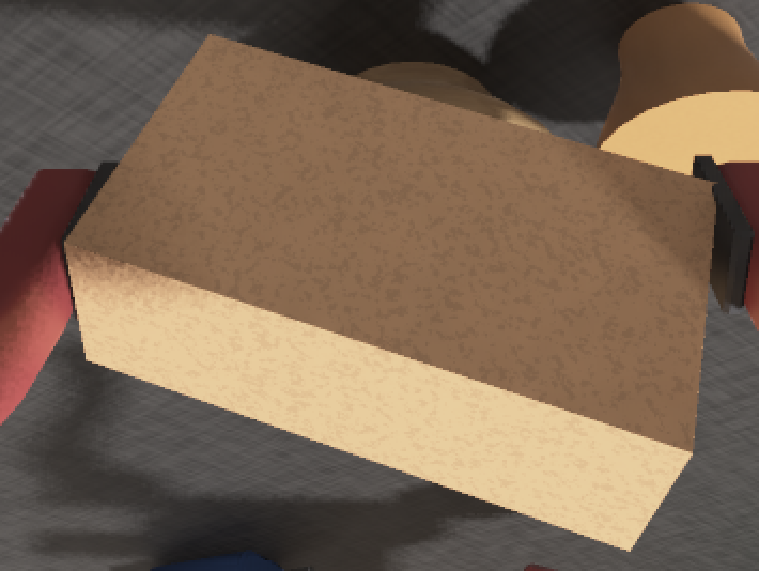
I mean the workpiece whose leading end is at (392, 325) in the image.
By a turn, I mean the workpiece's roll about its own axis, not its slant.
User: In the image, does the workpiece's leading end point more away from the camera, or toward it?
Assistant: Away
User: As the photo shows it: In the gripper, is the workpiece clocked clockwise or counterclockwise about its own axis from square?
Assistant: Clockwise
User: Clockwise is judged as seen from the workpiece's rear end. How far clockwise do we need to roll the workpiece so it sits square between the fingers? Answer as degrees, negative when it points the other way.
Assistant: -17
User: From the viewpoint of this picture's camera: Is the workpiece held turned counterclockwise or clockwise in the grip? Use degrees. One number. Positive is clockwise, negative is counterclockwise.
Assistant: 17
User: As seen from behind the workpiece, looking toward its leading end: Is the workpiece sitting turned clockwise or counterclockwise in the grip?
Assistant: Clockwise
